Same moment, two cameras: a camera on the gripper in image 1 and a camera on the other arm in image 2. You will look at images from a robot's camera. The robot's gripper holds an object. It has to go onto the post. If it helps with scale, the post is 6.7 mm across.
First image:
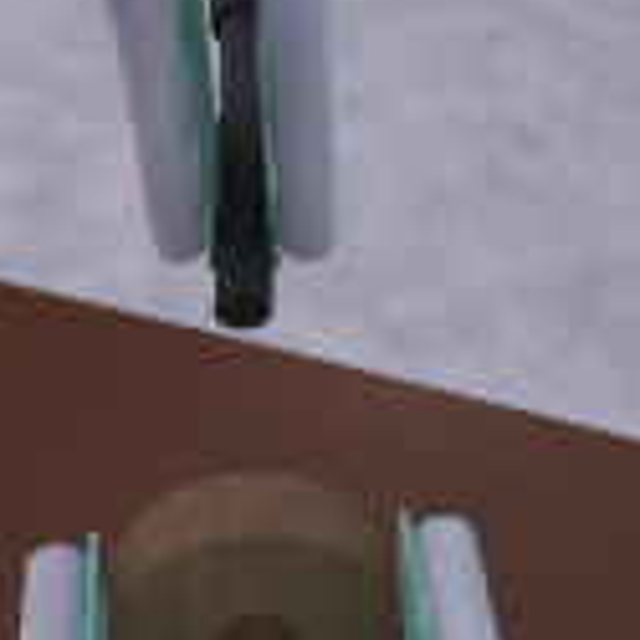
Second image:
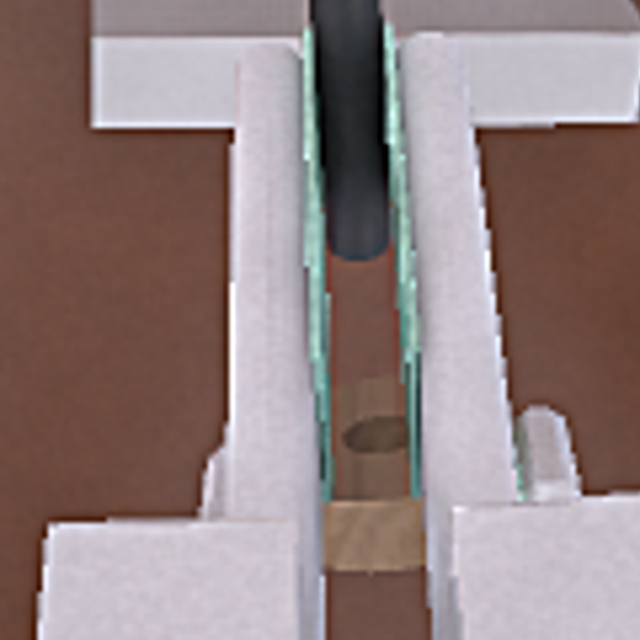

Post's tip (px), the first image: [243, 312]
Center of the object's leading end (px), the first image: [252, 580]
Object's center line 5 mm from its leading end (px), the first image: [254, 614]
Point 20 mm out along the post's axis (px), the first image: [240, 465]
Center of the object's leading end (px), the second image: [381, 434]
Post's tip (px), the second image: [359, 239]
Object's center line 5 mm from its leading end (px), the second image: [386, 470]
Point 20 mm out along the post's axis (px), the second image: [365, 368]
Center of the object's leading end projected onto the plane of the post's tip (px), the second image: [372, 231]
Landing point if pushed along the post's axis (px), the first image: [255, 317]
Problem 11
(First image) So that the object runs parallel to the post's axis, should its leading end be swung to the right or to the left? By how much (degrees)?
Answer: Right, 3 degrees
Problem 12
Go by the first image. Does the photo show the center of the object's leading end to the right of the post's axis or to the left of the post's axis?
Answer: Right
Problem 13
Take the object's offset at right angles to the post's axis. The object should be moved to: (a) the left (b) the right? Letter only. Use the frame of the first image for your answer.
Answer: a
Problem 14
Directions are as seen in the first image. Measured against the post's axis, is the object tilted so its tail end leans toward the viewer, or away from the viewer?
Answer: Toward
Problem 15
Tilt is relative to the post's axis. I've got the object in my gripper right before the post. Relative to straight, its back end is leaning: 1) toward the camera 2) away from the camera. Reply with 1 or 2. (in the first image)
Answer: 1
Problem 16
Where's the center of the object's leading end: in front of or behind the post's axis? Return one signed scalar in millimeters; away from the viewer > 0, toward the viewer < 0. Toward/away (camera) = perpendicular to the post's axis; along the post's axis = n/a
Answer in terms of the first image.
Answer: 1.0
